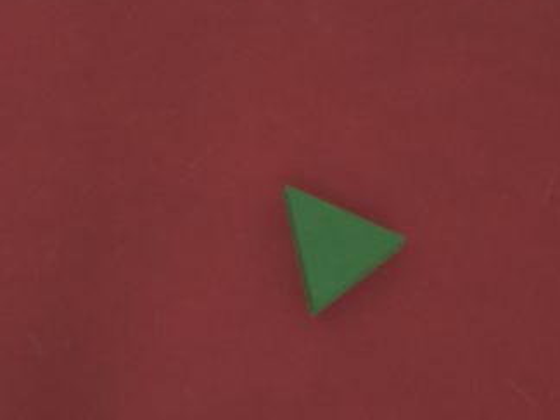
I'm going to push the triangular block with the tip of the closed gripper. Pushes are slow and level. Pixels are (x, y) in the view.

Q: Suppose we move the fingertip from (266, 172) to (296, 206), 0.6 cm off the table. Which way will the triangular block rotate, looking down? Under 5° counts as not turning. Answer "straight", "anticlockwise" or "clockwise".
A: straight
